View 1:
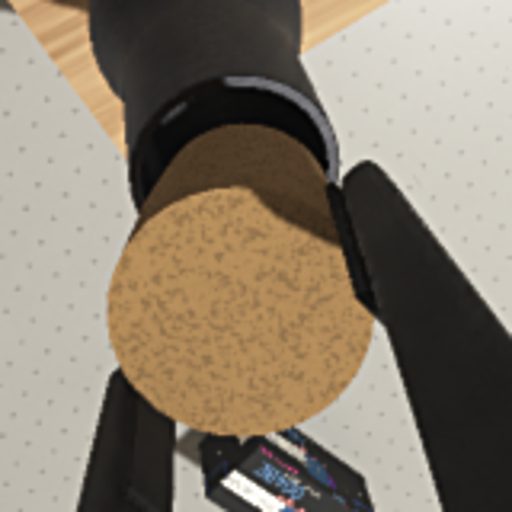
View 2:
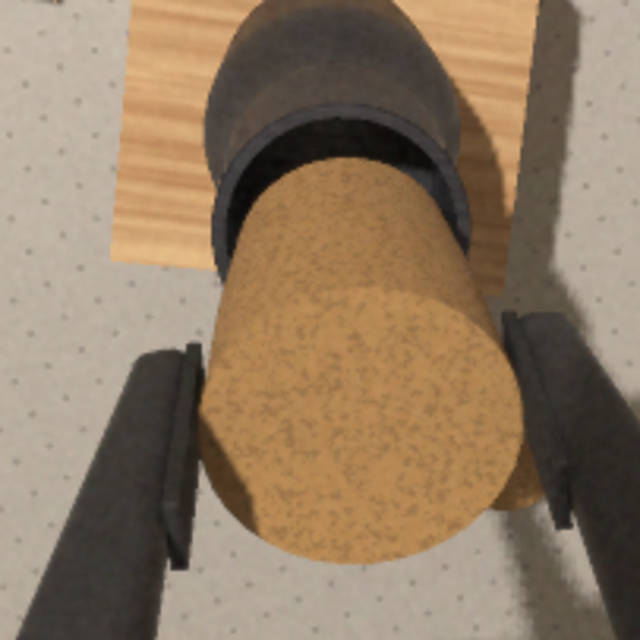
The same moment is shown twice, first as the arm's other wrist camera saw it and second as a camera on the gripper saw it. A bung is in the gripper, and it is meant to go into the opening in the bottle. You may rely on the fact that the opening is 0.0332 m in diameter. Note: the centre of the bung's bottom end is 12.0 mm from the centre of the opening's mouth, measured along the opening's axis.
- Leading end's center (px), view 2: [344, 255]

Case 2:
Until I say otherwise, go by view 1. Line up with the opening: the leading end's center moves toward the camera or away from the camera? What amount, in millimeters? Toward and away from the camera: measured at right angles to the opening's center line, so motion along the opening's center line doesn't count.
0.0 mm

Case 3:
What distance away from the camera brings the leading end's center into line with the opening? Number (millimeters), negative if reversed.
0.0
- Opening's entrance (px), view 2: [341, 231]

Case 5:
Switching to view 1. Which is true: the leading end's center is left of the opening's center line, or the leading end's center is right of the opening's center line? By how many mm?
0.1 mm left

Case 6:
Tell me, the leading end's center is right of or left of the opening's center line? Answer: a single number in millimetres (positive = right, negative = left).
-0.1
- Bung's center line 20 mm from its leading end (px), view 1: [242, 255]
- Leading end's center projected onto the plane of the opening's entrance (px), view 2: [342, 231]
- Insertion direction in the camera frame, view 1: [-0.14, -0.35, 0.93]
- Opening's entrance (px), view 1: [235, 172]

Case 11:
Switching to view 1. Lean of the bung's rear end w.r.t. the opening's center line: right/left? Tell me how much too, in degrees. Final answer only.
6 degrees left

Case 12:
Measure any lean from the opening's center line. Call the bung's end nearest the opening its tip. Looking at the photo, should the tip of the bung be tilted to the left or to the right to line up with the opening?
To the left.
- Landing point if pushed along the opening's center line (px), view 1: [235, 173]
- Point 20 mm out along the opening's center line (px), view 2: [345, 272]
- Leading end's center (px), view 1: [244, 207]

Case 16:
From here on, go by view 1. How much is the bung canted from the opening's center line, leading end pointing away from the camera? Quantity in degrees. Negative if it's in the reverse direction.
+11
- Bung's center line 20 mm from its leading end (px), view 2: [352, 334]
